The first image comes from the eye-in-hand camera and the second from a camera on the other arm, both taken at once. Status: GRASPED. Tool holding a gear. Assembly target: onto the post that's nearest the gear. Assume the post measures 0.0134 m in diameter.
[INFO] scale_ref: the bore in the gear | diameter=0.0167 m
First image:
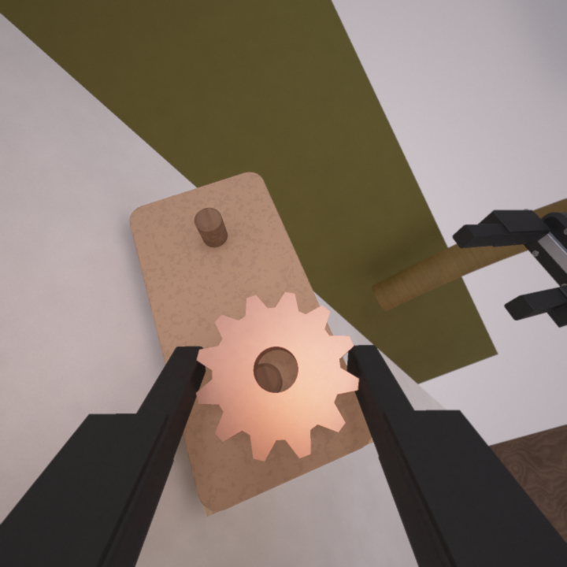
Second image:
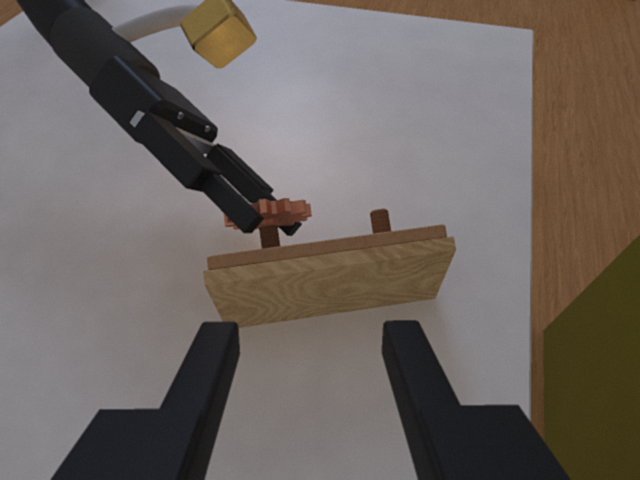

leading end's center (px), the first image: (277, 371)
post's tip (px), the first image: (264, 379)
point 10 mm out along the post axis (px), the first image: (262, 377)
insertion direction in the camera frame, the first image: [0.01, 0.35, 0.94]
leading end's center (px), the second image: (268, 221)
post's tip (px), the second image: (268, 224)
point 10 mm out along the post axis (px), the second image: (266, 210)
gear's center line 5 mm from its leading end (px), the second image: (267, 214)
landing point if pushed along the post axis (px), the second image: (269, 223)
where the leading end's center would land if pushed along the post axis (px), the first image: (277, 371)
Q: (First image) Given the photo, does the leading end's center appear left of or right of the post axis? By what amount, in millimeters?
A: 5.0 mm right
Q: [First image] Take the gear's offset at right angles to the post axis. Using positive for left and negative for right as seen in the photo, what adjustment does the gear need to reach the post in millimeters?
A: +5.0 mm
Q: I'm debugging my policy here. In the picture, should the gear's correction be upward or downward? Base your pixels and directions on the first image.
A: Downward
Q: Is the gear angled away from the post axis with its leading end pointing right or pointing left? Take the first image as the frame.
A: right
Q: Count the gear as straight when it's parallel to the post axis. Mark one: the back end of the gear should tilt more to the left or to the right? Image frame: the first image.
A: right
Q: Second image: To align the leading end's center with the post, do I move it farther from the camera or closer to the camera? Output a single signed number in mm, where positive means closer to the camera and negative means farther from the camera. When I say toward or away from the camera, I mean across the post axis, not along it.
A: -5.9
